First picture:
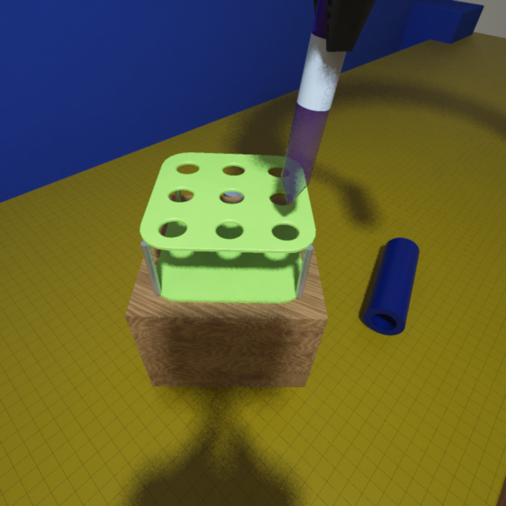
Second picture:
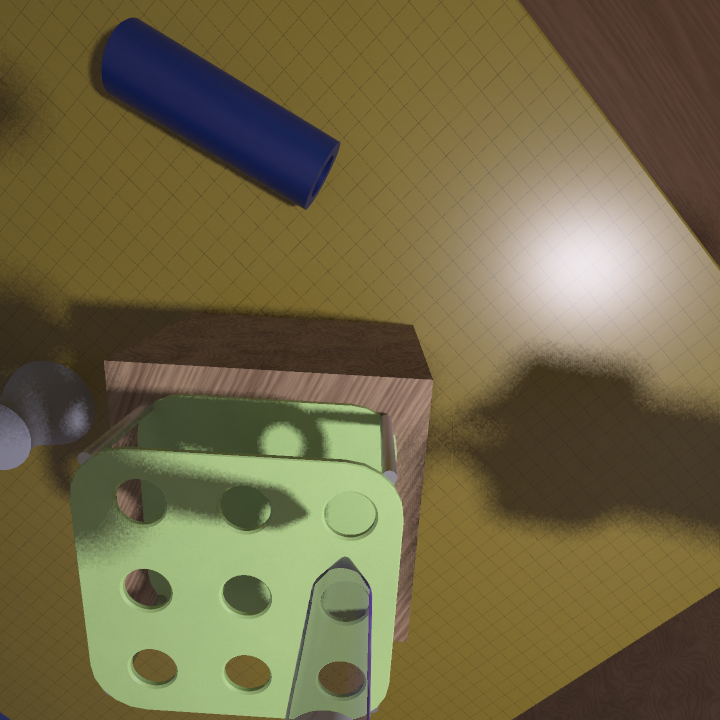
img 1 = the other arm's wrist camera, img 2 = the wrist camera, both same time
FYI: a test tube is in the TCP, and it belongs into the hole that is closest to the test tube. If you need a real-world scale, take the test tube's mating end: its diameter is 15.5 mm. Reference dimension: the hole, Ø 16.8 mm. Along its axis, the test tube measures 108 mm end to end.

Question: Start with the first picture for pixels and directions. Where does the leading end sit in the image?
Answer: (289, 200)
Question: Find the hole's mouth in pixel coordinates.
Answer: (285, 230)
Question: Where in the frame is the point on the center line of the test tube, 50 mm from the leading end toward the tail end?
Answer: (311, 112)
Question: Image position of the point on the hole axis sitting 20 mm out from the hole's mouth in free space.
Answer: (289, 204)
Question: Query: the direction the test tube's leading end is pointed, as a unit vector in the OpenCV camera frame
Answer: [-0.14, 0.72, 0.68]
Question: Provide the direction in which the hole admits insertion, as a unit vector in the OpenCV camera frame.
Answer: [-0.05, 0.71, 0.70]
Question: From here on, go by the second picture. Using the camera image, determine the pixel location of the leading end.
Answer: (345, 562)
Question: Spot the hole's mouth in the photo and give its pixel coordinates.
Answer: (349, 516)
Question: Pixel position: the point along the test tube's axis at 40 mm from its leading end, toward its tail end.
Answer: (332, 682)
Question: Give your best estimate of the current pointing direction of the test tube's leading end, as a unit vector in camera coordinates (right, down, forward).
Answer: [0.04, -0.19, 0.98]
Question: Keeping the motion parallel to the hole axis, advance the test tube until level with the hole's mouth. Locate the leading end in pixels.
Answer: (348, 516)
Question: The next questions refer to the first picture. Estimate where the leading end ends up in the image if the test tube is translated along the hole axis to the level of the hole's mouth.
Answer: (285, 230)
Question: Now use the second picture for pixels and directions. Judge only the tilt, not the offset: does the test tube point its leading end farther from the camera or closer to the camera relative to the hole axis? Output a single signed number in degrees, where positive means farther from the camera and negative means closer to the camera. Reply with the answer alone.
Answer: 5
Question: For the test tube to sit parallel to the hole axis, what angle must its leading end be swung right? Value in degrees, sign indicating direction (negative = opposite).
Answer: -1
